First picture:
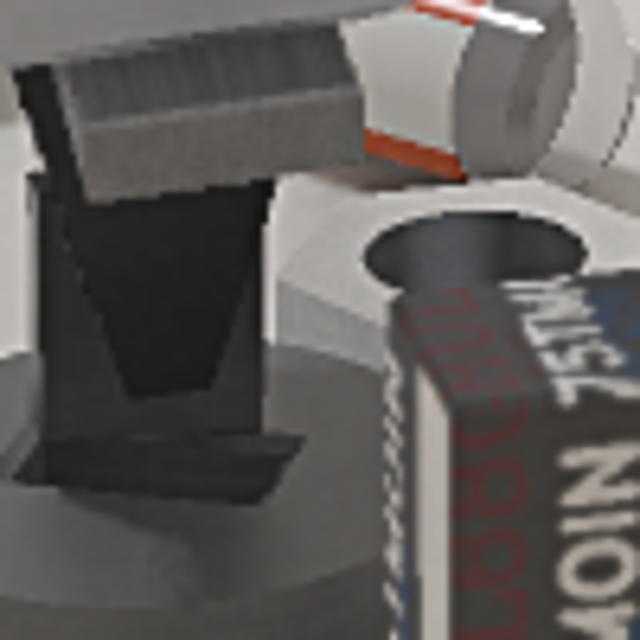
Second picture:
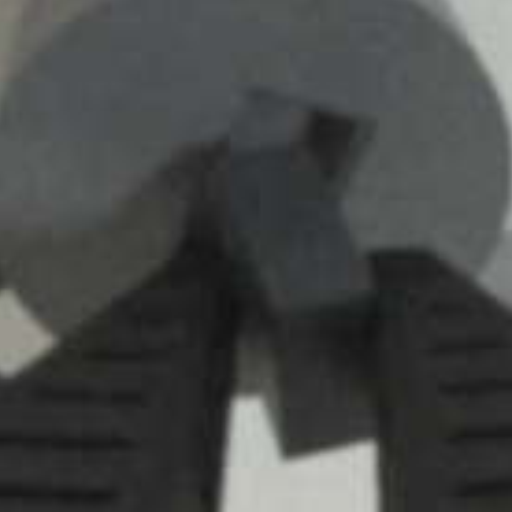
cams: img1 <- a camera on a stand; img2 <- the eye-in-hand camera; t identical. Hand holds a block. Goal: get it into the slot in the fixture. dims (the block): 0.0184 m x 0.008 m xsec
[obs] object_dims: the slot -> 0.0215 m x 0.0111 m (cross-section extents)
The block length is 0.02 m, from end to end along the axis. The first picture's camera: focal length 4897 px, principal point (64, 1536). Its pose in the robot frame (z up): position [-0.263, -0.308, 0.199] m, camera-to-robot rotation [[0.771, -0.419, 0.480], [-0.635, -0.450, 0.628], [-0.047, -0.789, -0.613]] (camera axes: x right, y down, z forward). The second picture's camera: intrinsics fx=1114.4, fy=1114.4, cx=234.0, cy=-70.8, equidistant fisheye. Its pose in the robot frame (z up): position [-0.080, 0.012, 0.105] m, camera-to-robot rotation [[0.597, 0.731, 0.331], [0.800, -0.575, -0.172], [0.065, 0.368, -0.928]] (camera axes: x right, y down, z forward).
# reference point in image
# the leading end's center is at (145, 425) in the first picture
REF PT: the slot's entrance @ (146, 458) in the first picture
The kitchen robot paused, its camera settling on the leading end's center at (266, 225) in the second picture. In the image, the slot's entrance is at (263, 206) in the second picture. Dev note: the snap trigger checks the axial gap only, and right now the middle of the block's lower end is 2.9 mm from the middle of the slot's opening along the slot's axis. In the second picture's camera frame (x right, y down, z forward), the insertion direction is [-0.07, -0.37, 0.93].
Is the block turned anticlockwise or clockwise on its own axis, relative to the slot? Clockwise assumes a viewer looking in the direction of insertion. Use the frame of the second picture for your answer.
Anticlockwise
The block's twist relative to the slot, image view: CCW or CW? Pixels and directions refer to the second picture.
CCW
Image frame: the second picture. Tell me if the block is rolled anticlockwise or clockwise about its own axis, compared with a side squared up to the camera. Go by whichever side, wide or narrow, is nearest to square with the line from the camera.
Clockwise
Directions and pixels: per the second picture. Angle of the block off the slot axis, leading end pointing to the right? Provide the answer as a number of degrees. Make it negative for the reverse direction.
-8.0
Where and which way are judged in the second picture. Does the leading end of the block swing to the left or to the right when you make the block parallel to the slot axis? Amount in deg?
Right, 8.0°
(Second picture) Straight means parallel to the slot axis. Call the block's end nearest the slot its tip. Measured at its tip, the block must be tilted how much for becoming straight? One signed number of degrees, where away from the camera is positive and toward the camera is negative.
+3.7°
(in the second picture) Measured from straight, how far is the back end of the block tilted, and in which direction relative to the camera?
3.7°, away from the camera
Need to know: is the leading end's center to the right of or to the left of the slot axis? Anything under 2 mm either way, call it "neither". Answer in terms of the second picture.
neither
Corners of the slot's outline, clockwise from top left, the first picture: (43, 418), (289, 440), (253, 499), (2, 475)
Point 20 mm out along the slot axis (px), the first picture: (137, 228)
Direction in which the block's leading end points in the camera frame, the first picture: [0.01, 0.87, 0.49]
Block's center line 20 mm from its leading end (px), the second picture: (326, 381)
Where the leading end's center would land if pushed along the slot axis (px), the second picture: (263, 206)
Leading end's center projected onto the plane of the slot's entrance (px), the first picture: (147, 458)
